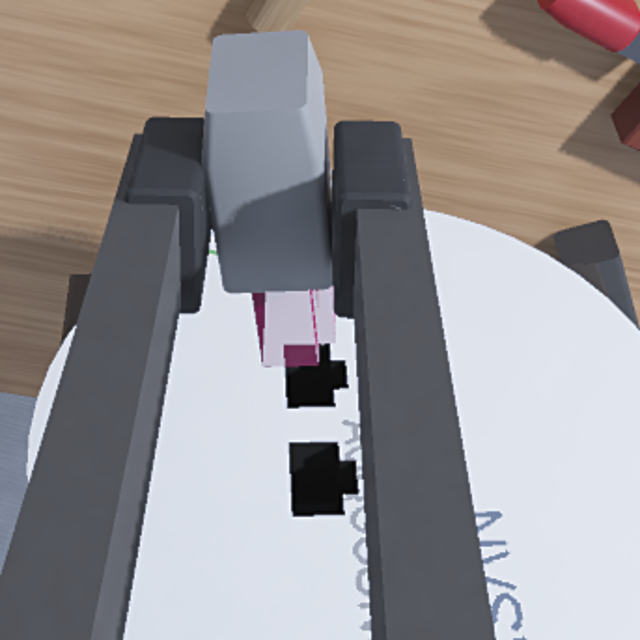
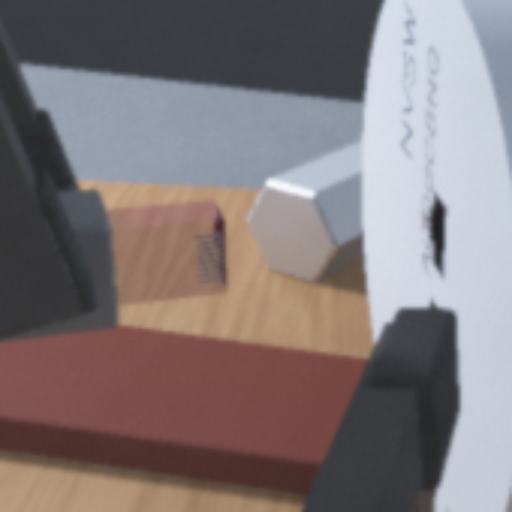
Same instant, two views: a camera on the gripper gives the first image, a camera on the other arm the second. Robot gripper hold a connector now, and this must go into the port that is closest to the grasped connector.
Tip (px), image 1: (291, 330)
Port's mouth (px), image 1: (315, 477)
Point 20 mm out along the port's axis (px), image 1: (319, 385)
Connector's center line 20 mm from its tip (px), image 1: (276, 211)
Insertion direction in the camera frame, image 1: [0.01, 0.78, 0.62]
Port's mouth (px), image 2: (438, 235)
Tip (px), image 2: (221, 246)
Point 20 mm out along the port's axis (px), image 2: (309, 243)
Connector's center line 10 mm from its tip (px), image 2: (148, 254)
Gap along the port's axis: 33.1 mm
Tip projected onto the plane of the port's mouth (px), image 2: (446, 231)
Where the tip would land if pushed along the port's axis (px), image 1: (289, 491)
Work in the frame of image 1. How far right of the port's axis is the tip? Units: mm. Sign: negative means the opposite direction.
-3.7
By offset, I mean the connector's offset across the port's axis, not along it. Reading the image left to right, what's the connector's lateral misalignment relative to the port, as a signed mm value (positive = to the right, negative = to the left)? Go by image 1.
-3.7 mm
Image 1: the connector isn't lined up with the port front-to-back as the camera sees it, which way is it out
forward, toward the camera
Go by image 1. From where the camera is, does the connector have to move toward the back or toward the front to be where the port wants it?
back
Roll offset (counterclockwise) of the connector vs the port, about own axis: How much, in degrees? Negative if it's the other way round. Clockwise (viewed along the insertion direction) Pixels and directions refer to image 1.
-3
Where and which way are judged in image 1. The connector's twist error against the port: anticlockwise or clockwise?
The twist error is clockwise.
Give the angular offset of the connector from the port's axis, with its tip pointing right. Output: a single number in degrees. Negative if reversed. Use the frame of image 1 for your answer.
5
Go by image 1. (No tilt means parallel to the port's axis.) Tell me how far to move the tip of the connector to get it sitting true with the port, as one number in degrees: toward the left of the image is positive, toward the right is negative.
5°
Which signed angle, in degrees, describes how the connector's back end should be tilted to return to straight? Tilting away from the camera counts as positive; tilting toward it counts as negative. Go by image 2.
+5°
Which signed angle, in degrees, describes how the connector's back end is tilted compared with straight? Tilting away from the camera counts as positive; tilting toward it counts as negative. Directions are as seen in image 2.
-5°
